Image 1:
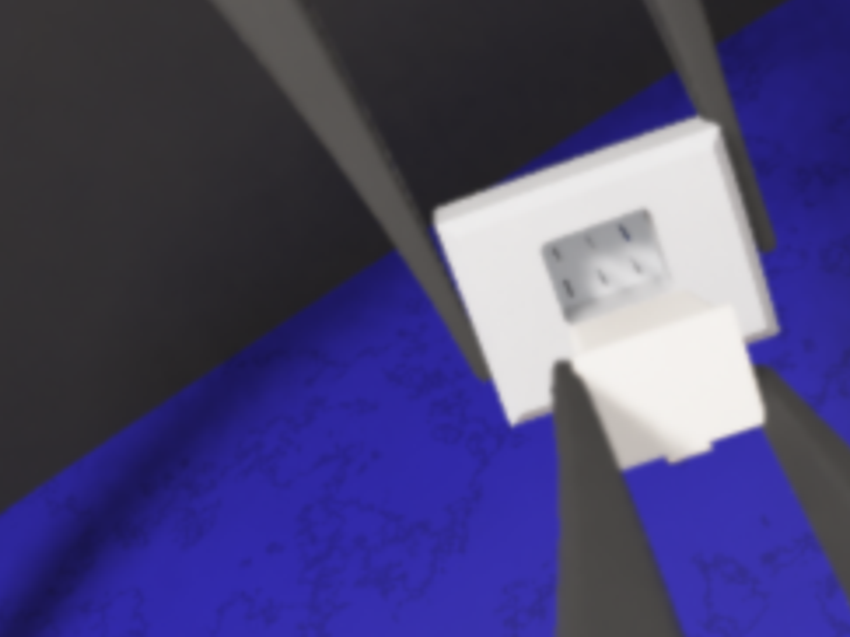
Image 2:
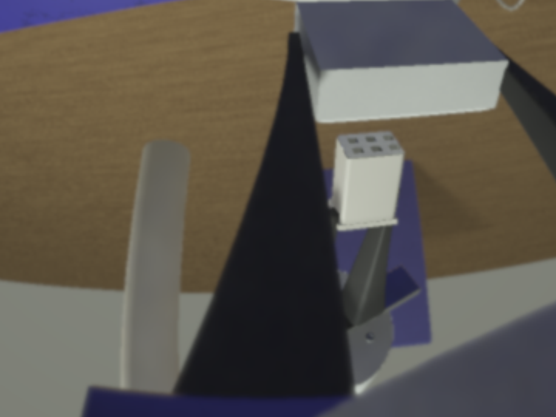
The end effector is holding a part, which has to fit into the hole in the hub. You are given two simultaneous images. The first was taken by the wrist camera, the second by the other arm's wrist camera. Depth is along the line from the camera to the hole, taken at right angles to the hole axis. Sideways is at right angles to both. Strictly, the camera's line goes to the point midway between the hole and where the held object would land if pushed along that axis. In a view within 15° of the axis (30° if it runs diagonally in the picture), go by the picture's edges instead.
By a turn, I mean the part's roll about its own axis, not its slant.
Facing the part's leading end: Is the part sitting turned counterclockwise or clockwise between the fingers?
clockwise

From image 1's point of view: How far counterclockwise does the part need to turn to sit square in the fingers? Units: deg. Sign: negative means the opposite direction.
-20.9

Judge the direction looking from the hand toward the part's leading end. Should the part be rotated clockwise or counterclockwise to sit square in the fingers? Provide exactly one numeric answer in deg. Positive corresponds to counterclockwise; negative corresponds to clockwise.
-20.9

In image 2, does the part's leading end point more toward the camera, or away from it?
toward
